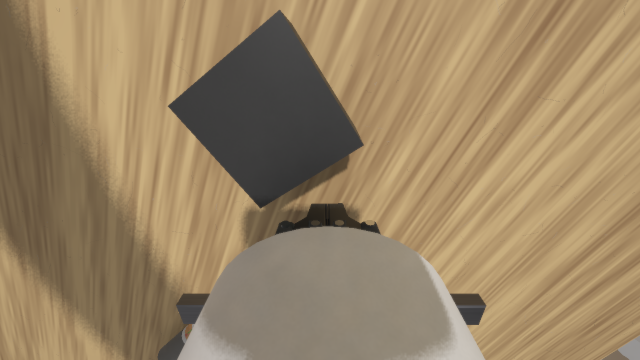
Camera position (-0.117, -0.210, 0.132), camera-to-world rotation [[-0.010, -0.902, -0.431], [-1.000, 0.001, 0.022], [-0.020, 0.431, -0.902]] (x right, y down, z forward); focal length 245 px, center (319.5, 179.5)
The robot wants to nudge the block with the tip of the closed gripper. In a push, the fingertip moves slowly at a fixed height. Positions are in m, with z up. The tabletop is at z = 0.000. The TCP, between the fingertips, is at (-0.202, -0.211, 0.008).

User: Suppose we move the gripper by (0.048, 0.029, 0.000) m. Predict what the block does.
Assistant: It slides, and turns clockwise by about 35° (seen from above).

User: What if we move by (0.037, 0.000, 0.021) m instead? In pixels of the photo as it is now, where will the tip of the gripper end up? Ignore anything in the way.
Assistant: (327, 177)

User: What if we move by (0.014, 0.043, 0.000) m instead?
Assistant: (253, 197)

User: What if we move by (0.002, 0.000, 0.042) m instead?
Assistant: (328, 266)
